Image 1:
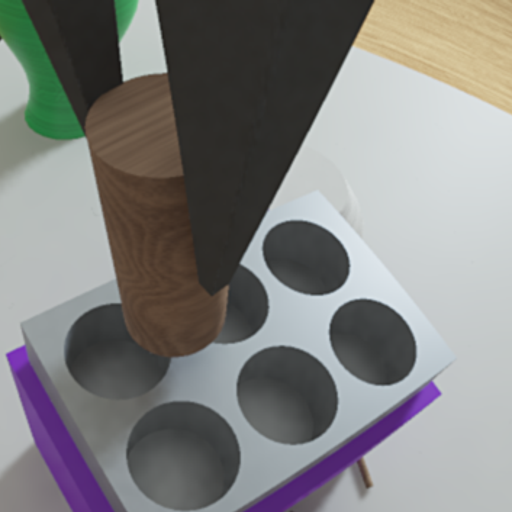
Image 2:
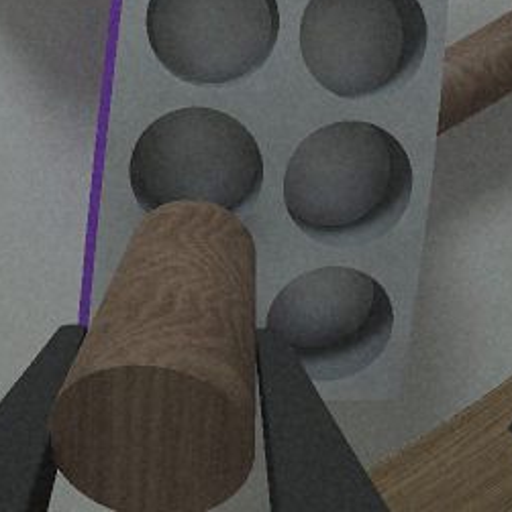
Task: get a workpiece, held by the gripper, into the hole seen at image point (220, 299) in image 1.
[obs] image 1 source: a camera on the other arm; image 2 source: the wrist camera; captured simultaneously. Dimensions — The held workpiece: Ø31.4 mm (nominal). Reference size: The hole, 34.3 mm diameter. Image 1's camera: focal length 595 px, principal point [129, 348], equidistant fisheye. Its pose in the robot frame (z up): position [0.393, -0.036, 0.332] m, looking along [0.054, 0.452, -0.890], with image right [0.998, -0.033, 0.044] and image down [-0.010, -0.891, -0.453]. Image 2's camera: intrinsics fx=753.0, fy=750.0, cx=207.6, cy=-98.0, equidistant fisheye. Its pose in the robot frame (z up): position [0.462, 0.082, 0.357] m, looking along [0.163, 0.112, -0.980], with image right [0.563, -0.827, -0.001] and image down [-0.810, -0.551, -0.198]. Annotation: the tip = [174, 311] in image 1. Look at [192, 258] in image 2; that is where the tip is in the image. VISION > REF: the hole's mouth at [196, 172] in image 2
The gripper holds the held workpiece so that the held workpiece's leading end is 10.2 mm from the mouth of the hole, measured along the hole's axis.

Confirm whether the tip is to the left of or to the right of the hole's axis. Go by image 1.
left

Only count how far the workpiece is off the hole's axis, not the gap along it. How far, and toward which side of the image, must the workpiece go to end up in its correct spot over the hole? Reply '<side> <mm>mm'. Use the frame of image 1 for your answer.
right 13mm

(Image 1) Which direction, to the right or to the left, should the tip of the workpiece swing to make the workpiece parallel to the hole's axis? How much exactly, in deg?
7 degrees left

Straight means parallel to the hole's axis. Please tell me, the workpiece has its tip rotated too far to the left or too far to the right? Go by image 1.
Too far to the right.

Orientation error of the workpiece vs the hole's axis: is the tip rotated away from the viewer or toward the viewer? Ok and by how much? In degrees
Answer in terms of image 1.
4 degrees away

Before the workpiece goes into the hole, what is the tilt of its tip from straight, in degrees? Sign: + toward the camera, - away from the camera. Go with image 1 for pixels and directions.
-4°

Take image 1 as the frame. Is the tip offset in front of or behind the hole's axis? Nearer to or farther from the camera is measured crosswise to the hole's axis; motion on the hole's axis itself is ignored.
in front

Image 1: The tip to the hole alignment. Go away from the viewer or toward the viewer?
away

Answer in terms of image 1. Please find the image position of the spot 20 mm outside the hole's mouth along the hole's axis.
[231, 265]

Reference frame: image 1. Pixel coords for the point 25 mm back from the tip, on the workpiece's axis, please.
[172, 266]

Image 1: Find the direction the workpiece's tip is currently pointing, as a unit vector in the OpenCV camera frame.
[0.09, 0.43, 0.90]

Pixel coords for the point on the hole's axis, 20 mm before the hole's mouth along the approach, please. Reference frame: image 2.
[195, 185]

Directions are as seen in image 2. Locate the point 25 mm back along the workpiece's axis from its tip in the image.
[182, 301]

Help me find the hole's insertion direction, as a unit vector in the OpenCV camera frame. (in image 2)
[0.00, 0.20, 0.98]

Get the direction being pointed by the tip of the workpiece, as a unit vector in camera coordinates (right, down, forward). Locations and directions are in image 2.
[0.06, 0.07, 1.00]

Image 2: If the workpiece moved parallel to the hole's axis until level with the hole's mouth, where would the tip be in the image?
[192, 247]

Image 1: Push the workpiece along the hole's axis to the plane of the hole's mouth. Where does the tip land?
[171, 327]
